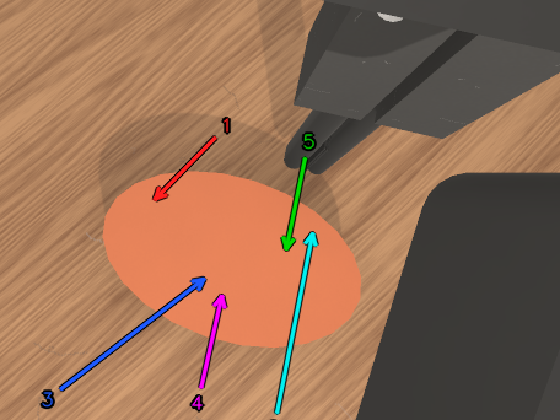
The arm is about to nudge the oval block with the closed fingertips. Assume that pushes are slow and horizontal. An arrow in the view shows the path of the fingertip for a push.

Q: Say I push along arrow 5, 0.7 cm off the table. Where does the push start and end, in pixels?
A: From (305, 158) to (286, 248)

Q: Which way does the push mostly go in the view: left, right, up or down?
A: down

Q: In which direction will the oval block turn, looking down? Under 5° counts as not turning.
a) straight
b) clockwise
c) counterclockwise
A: b
